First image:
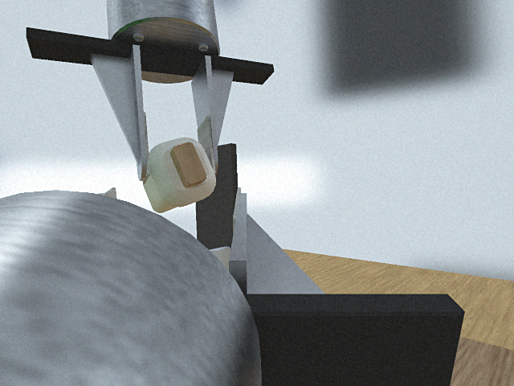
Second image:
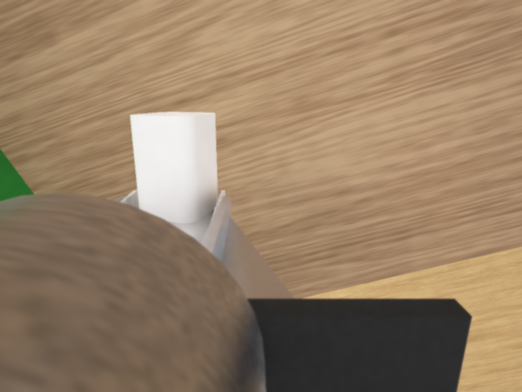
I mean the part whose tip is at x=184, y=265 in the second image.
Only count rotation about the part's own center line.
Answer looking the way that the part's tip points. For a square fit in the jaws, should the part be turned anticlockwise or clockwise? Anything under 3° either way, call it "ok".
anticlockwise
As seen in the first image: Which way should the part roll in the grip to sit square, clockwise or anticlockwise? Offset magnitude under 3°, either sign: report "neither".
clockwise
